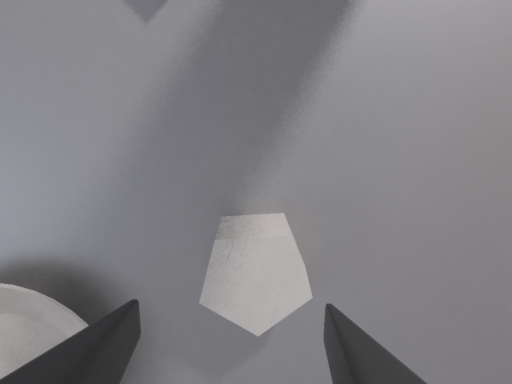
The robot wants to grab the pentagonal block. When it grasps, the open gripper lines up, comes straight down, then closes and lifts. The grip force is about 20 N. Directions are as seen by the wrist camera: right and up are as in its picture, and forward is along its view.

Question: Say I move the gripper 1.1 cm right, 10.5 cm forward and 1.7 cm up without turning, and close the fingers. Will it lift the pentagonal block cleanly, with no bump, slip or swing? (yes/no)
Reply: yes

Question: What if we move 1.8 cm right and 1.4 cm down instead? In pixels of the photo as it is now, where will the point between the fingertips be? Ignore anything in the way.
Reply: (278, 357)

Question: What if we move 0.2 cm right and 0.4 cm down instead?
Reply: (237, 331)
